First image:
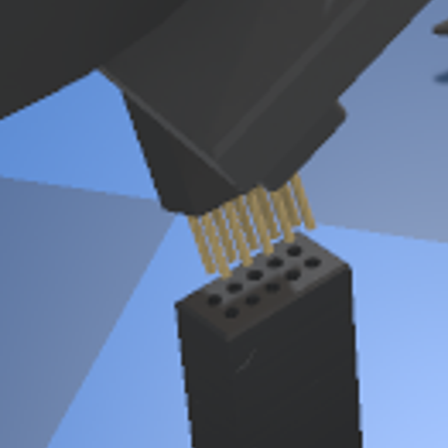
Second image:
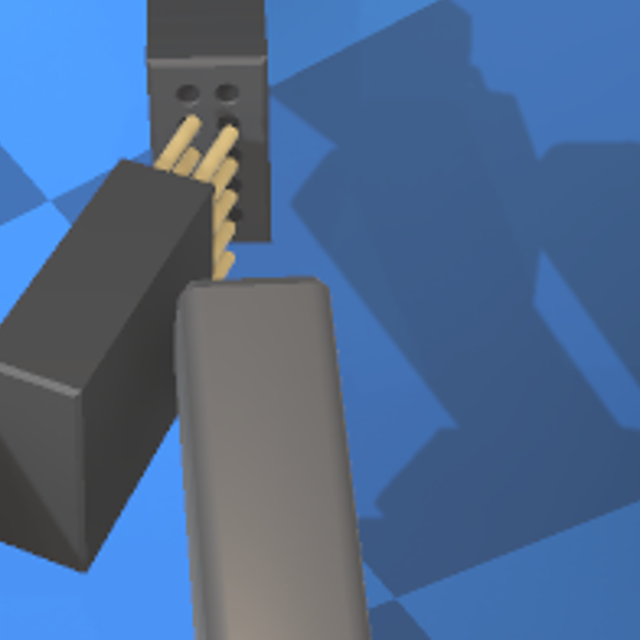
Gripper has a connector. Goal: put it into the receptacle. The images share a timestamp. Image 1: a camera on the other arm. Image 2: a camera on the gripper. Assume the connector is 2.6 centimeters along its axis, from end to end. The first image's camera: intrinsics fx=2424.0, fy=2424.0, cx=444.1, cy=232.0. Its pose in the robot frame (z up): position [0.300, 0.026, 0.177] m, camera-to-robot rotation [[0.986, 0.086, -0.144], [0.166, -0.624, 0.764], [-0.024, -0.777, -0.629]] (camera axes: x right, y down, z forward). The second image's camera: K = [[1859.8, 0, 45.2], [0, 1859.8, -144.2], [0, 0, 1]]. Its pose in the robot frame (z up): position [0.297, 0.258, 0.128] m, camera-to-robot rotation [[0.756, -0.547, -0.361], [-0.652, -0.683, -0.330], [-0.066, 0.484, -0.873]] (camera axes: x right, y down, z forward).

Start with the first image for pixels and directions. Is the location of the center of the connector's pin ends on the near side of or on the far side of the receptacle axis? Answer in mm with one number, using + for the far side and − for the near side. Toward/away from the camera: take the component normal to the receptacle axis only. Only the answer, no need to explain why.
+0.1
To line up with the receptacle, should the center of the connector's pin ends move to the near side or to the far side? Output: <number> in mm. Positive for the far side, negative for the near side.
-0.1
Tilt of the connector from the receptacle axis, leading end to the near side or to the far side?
near side
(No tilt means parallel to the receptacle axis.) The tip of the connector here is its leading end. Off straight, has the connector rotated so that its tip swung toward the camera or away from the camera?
Toward the camera
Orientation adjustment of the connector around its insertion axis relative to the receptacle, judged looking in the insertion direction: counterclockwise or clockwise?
counterclockwise
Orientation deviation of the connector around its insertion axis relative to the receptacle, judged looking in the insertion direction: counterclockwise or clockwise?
clockwise
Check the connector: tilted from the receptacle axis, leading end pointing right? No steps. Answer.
yes
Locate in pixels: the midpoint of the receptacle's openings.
(263, 281)
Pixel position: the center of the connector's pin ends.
(261, 250)
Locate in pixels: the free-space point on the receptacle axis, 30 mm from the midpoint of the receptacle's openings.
(238, 19)
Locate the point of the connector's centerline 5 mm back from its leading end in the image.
(245, 203)
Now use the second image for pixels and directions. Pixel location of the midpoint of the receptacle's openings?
(210, 157)
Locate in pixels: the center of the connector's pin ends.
(211, 190)
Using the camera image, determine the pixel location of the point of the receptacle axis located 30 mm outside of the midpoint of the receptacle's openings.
(216, 516)
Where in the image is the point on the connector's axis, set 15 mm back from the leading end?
(114, 341)
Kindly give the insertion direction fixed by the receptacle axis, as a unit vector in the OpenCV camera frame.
[0.07, -0.48, 0.87]
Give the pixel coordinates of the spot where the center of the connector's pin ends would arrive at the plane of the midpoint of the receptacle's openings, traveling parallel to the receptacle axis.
(210, 155)
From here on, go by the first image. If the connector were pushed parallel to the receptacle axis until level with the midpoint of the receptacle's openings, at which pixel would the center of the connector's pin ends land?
(264, 280)
